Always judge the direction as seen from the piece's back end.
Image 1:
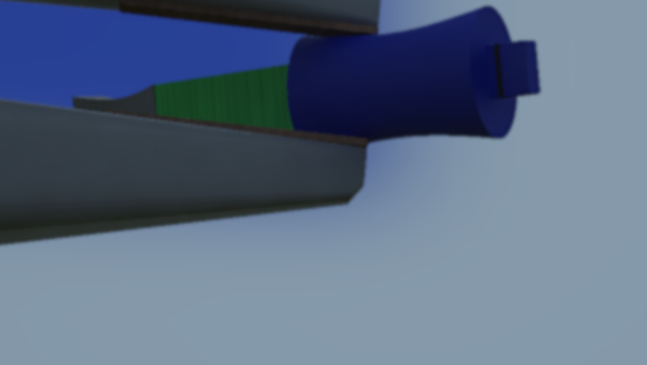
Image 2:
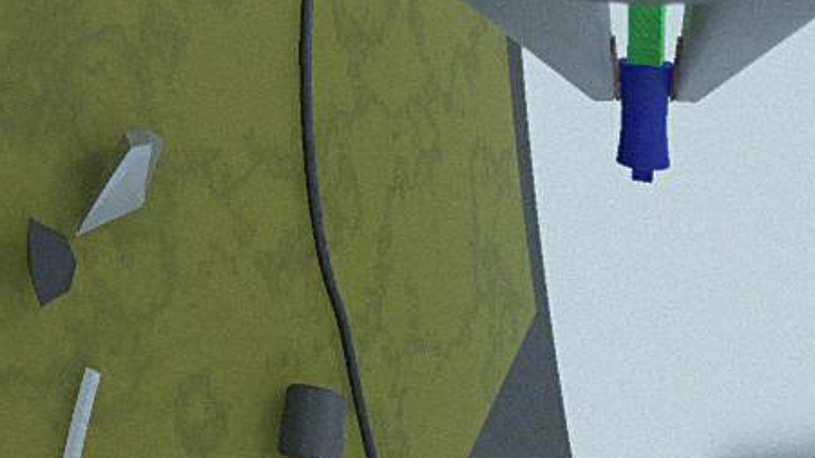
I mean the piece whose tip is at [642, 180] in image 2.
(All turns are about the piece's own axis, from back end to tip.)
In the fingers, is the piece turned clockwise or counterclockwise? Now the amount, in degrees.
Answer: clockwise, 15 degrees
